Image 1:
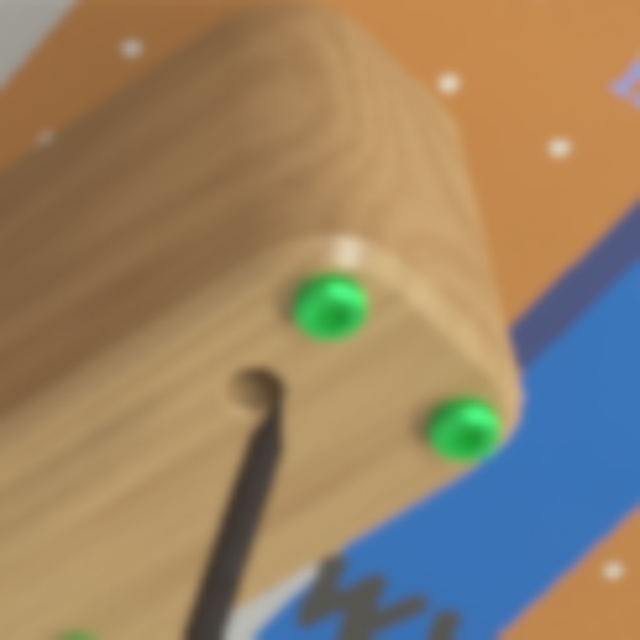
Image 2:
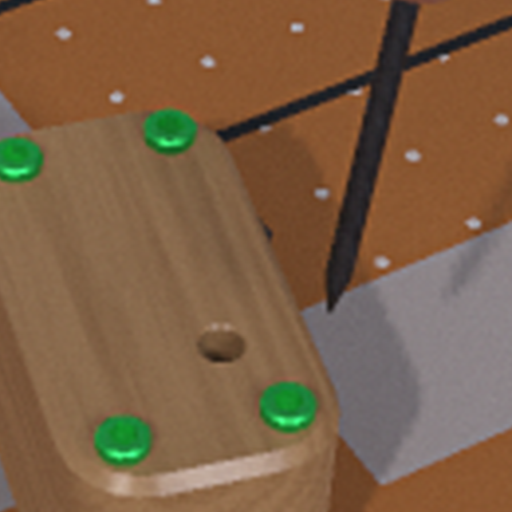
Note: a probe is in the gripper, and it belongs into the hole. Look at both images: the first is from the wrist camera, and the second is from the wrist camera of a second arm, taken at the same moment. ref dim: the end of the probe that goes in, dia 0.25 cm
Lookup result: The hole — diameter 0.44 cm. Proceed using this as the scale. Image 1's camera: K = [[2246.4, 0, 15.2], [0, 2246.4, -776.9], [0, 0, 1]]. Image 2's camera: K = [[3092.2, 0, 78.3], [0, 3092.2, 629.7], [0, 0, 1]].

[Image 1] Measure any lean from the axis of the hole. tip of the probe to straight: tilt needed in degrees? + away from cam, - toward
-3°

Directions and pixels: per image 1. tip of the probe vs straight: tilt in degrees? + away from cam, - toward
+3°

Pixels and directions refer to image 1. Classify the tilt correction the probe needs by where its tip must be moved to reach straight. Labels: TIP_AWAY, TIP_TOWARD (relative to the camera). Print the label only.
TIP_TOWARD

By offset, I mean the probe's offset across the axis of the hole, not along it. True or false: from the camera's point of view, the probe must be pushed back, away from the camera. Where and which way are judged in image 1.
True

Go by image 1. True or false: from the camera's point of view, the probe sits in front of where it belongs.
True

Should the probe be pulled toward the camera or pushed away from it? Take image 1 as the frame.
pushed

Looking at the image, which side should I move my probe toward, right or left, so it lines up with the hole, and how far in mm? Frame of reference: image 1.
Left, 1.8 mm

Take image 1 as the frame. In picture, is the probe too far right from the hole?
Yes

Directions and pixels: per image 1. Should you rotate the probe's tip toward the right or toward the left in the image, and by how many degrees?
Toward the left, 21°
